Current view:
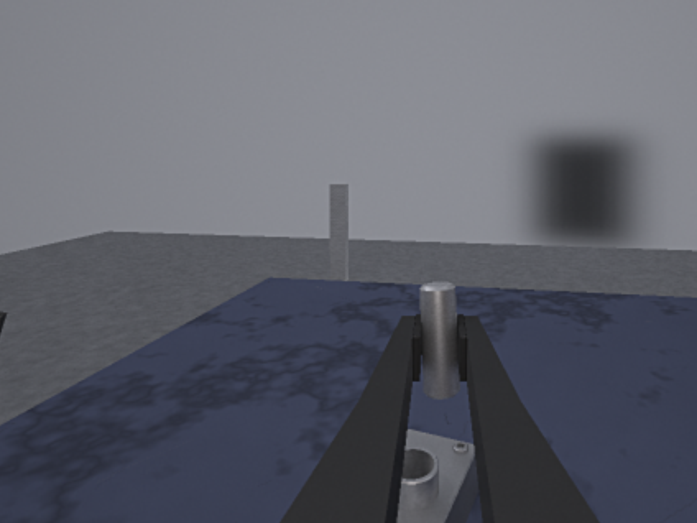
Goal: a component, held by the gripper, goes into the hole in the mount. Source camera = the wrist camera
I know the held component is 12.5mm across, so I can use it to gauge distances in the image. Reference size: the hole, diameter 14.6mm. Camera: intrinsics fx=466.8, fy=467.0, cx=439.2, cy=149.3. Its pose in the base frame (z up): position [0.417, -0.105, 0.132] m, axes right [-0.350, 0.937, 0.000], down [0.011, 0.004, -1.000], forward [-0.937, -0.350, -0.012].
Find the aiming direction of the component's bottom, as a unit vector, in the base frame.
[0.11, 0.09, -0.99]
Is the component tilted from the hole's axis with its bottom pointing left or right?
Right
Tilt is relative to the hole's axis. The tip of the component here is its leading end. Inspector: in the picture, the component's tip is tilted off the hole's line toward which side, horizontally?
Right
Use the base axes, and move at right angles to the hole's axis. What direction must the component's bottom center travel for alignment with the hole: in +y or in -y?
-y
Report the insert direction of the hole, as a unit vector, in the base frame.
[0.00, 0.00, -1.00]
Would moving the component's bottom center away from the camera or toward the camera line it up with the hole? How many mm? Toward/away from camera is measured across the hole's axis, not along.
Toward, 4 mm
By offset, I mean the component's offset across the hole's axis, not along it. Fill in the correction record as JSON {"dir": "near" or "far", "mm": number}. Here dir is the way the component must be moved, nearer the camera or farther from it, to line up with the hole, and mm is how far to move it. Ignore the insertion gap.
{"dir": "near", "mm": 4}
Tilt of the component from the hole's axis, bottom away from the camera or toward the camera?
Toward
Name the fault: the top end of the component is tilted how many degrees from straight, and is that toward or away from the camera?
8 degrees away from the camera
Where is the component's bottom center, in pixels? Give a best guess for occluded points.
(441, 393)
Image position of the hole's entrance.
(412, 463)
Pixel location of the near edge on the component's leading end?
(442, 399)
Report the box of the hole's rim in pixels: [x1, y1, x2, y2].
[390, 449, 434, 479]
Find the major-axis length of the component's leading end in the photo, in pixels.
30 px
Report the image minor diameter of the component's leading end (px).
12 px
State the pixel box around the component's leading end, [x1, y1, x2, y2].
[426, 387, 456, 399]
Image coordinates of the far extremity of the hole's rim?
(413, 449)
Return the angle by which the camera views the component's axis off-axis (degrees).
70°
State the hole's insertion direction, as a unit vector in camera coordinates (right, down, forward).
[0.00, 1.00, 0.01]
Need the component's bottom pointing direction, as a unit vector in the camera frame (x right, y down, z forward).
[0.04, 0.99, -0.12]
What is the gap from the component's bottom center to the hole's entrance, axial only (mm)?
21 mm
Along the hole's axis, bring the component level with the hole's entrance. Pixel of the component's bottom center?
(441, 455)
